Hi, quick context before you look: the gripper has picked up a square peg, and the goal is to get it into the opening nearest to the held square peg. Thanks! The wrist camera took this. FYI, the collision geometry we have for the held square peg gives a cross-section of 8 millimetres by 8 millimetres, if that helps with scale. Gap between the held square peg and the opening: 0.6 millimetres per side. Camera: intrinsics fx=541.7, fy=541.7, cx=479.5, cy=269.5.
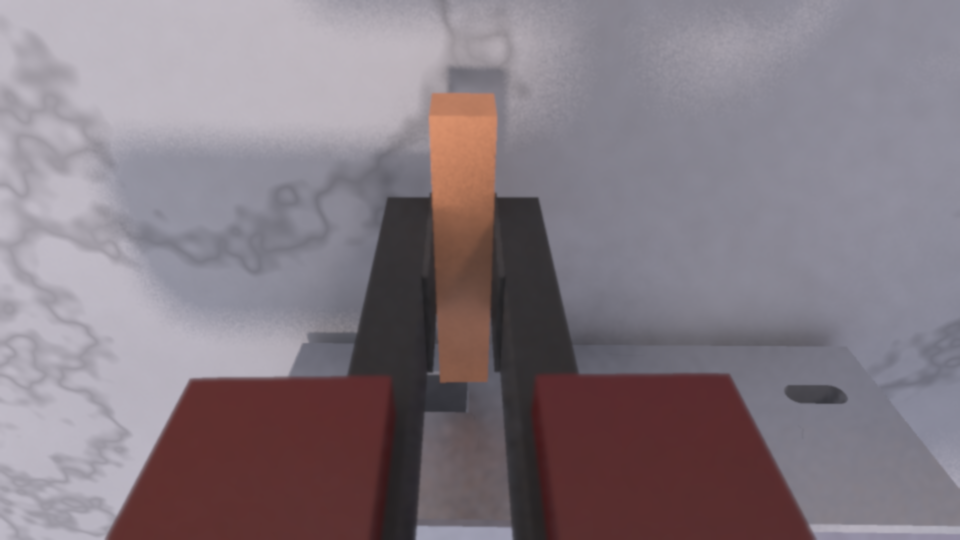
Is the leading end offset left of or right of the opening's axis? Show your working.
Leading end at [463, 364], opening at [441, 390]
Gap along the axis ≈ 6.8 mm
Pushed straight in, it lands at [464, 391]
Its miss has a component of 22.8 px right
Scale that way ≈ 5.5 px/mm
Offset = 22.8 / 5.5 = 4.1 mm
Answer: right
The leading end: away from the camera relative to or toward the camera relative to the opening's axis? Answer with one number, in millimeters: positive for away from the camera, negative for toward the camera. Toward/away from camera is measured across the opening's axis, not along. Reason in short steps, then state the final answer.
Leading end at [463, 364], opening at [441, 390]
Gap along the axis ≈ 6.8 mm
Pushed straight in, it lands at [464, 391]
Its miss has a component of 2.2 px toward the camera
Scale that way ≈ 4.09 px/mm
Offset = 2.2 / 4.09 = 0.5 mm
Answer: -0.5
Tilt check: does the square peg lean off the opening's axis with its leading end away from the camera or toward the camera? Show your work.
Leading end at [463, 364]
30 mm back along its center line: [463, 217]
If it were straight, that would be at [458, 212]
The difference has a component of 4.7 px toward the camera
At about 3.35 px/mm, that's 4.7 / 3.35 = 1.4 mm
Its back end leans asin(1.4 / 30) = 3° that way, so its leading end points away from the camera
Answer: away
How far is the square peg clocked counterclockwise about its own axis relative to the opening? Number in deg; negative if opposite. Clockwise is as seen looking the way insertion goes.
+3
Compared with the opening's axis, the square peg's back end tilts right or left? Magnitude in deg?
right, 1°
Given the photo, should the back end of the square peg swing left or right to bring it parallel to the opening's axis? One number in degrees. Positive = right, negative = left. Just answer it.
-1
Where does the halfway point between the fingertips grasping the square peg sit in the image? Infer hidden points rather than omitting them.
[463, 239]
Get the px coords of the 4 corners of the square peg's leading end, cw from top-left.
[441, 348], [485, 347], [487, 381], [440, 382]
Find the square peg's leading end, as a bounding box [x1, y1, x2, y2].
[440, 347, 487, 382]
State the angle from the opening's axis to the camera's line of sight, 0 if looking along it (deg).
43°
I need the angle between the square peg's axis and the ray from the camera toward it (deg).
43°
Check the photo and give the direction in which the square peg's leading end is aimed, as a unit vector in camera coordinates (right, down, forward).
[-0.02, 0.80, 0.60]
